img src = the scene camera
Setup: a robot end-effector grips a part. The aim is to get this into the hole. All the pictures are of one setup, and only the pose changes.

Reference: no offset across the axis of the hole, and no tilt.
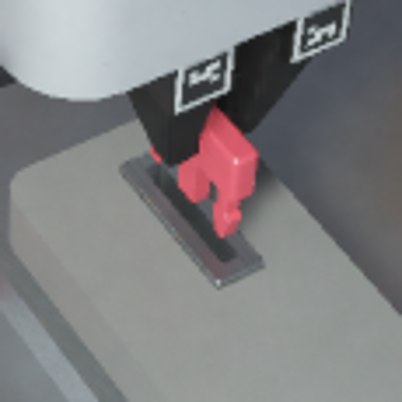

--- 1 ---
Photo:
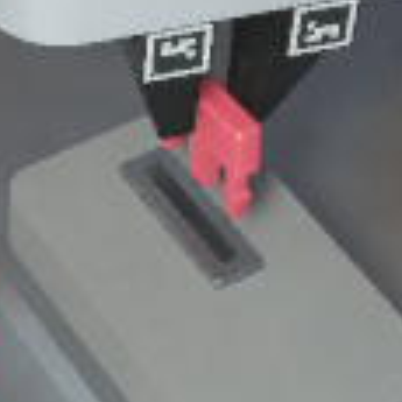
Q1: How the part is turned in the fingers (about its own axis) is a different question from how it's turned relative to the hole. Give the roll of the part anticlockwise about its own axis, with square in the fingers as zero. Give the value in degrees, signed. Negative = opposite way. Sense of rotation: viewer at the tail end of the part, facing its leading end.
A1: 15
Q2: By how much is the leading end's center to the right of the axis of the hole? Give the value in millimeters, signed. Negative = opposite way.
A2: 2
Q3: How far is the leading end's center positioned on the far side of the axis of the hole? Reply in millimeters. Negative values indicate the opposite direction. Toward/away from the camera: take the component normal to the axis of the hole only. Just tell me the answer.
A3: 0
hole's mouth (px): (190, 212)

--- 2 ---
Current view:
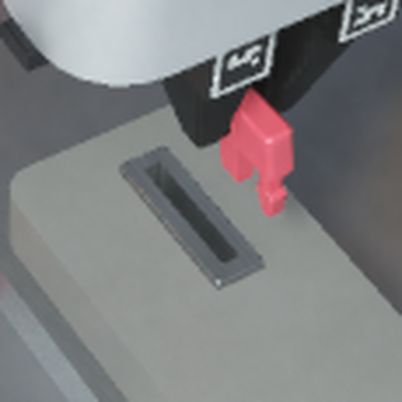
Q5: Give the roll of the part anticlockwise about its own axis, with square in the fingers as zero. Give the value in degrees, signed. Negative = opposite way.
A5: 0
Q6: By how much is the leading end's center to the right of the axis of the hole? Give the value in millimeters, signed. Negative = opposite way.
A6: 11
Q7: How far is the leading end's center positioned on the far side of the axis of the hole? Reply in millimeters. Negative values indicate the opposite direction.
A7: -12
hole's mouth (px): (190, 212)

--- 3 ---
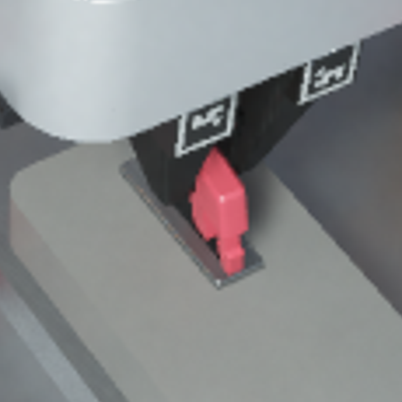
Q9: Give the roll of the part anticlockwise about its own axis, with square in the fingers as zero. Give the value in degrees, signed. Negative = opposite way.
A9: -10
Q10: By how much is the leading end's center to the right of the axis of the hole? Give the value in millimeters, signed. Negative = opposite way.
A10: 5
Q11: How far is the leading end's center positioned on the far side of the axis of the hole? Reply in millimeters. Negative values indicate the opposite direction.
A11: -6
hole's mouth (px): (190, 212)

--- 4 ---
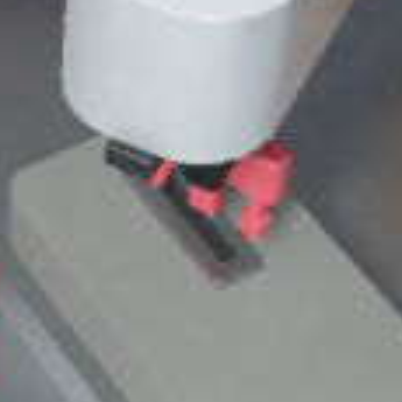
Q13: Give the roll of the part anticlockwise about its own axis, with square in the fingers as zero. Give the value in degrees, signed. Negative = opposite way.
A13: -10
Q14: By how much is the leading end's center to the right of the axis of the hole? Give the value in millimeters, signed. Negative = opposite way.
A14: 4
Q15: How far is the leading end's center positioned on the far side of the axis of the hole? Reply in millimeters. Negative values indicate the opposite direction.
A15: -5
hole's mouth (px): (190, 212)

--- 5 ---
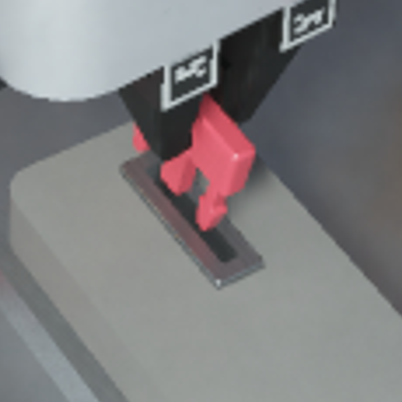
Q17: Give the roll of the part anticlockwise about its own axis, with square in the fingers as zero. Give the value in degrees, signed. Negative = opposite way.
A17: 0
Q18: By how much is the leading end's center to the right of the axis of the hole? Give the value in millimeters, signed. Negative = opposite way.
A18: -5
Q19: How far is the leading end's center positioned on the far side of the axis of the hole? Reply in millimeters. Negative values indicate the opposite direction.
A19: 7
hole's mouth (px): (190, 212)

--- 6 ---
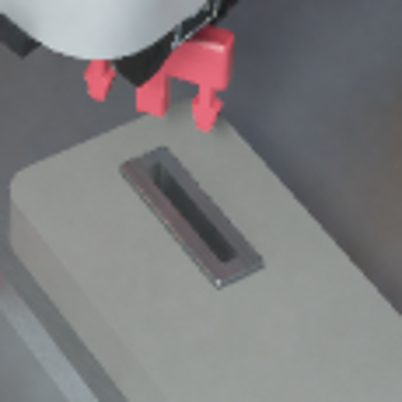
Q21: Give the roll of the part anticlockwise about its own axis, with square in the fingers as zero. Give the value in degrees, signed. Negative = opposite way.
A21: 21
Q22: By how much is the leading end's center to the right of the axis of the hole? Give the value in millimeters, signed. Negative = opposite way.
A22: -12
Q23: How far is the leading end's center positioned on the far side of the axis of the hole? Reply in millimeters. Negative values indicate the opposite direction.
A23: 19
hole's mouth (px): (190, 212)
